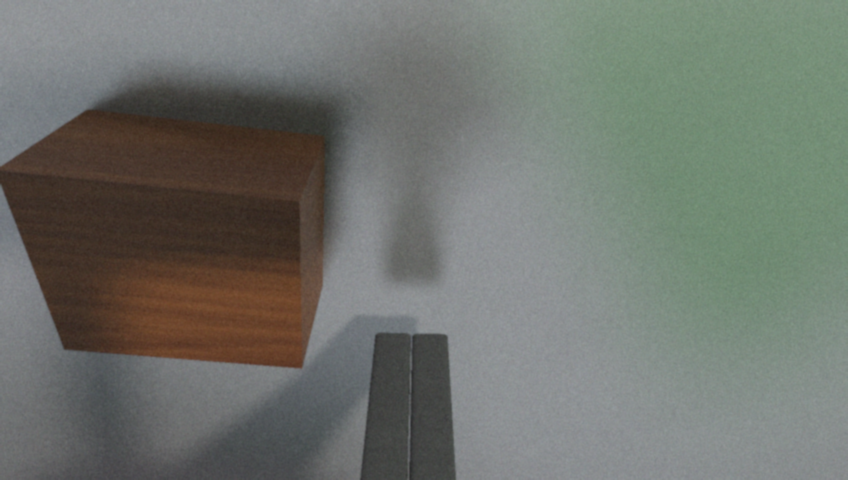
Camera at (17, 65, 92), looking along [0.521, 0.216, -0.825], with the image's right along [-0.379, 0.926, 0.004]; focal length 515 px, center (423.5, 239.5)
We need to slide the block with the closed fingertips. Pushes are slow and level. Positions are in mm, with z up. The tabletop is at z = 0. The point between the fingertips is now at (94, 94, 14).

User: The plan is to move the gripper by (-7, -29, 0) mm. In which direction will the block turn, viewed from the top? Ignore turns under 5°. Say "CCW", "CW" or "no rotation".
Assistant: no rotation

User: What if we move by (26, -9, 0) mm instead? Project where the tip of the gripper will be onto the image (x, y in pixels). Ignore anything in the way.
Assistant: (334, 410)
